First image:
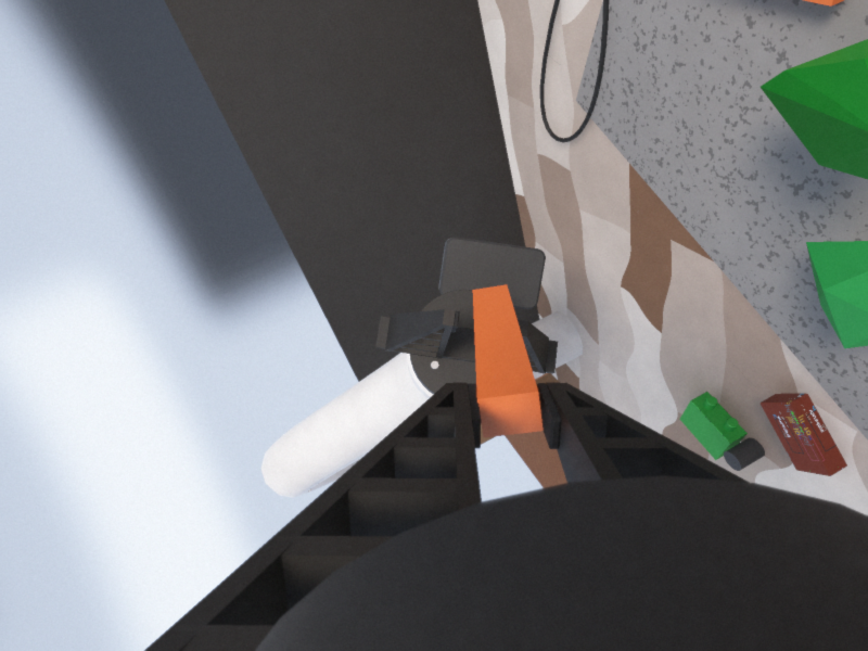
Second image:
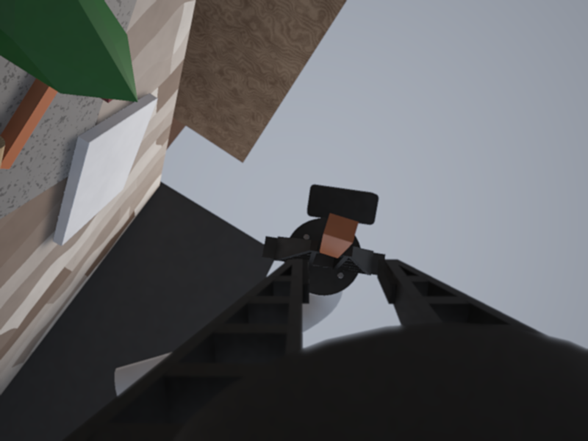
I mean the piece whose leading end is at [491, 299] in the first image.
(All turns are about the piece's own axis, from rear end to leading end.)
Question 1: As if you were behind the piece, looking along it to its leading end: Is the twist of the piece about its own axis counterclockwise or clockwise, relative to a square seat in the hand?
Counterclockwise

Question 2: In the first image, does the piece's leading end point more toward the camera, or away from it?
Away

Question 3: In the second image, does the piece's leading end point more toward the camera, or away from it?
Toward

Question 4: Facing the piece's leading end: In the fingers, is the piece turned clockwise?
Yes

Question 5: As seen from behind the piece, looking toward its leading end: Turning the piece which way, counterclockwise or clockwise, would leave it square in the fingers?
Clockwise
